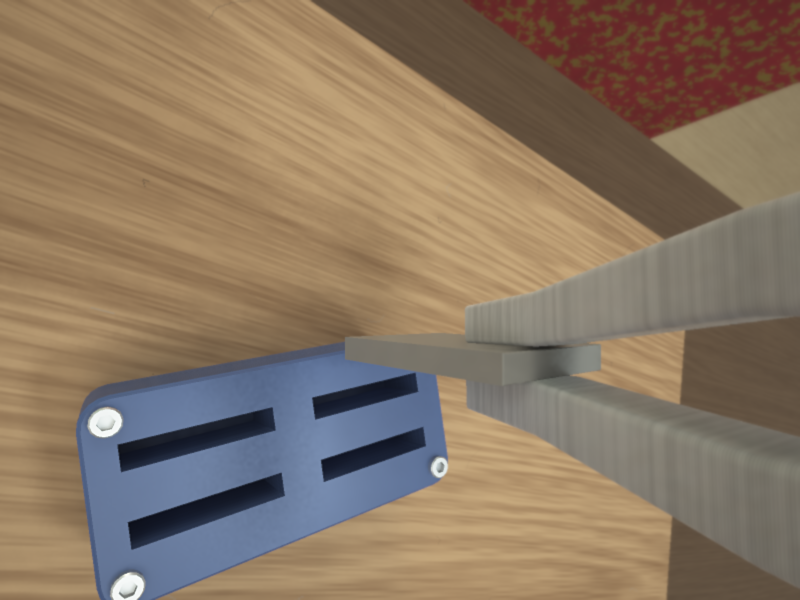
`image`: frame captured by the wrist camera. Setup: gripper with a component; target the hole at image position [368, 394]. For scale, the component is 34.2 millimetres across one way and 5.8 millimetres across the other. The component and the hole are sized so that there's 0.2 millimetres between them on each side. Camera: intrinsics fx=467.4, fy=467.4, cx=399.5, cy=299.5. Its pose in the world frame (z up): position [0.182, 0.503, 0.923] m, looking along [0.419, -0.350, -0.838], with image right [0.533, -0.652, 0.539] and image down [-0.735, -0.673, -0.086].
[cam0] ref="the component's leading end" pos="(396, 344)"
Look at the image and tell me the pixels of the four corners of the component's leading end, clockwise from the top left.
(344, 336), (439, 332), (439, 351), (344, 359)
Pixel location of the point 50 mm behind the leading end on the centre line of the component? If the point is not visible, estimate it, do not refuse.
(554, 362)
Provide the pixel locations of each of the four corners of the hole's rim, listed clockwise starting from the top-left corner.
(311, 397), (415, 372), (418, 391), (315, 419)
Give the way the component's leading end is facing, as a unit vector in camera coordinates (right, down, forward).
[-0.64, 0.01, 0.77]
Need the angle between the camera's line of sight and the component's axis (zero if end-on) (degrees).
39 deg
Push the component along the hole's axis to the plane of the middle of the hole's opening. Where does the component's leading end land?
(379, 345)
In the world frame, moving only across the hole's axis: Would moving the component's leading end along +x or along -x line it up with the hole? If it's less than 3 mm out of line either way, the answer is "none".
-x
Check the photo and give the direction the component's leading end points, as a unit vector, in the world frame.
[-0.02, 0.14, -0.99]
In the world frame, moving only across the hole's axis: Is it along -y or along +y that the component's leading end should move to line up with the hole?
-y
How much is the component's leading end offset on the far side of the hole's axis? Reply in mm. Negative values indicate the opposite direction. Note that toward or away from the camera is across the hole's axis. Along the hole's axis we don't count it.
2.3
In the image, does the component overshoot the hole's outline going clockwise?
Yes.
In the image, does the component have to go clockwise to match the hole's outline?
No.
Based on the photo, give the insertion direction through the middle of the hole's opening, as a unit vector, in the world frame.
[0.00, 0.00, -1.00]
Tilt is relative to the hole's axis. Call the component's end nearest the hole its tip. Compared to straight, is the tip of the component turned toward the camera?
Yes
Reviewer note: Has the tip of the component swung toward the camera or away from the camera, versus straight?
The tip has swung 7° toward the camera.
